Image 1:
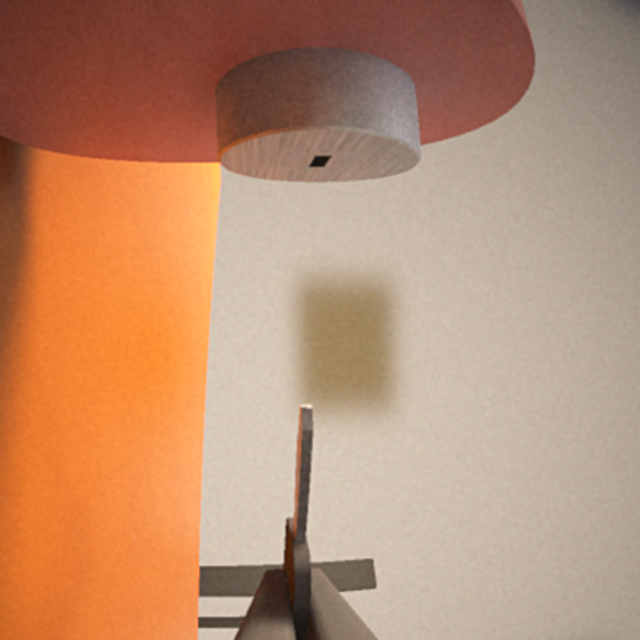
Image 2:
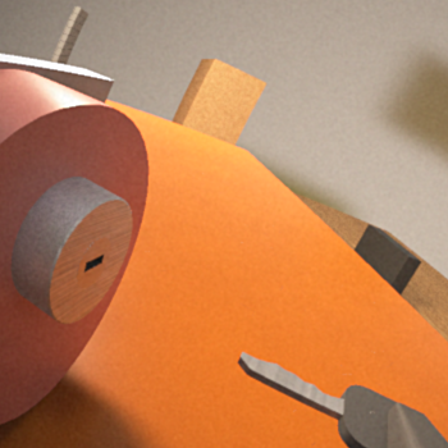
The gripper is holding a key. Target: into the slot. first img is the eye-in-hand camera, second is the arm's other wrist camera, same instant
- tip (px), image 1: (306, 405)
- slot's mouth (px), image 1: (319, 161)
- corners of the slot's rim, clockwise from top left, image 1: (315, 154), (332, 155), (323, 167), (308, 166)
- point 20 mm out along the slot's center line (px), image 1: (323, 286)
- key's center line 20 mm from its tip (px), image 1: (300, 512)
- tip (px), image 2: (239, 357)
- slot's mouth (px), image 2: (94, 262)
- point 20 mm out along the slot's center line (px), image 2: (165, 305)
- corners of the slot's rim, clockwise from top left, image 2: (85, 262), (104, 253), (101, 263), (83, 272)
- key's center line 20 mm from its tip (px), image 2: (322, 399)
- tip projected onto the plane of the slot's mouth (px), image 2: (92, 273)
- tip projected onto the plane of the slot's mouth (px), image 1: (301, 161)

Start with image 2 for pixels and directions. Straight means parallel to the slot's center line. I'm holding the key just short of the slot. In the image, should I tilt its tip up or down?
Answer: Down

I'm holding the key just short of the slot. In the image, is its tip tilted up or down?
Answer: Up

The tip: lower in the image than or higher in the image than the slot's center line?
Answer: lower

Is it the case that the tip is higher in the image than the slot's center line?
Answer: no

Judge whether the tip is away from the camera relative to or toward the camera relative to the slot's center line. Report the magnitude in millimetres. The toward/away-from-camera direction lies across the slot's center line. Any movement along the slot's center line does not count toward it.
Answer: away, 1.7 mm

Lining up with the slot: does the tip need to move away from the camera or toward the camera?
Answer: toward

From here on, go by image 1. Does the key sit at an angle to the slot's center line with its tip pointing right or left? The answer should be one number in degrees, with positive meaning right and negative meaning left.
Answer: 2.0

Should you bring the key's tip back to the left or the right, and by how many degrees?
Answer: The left, 2.0°
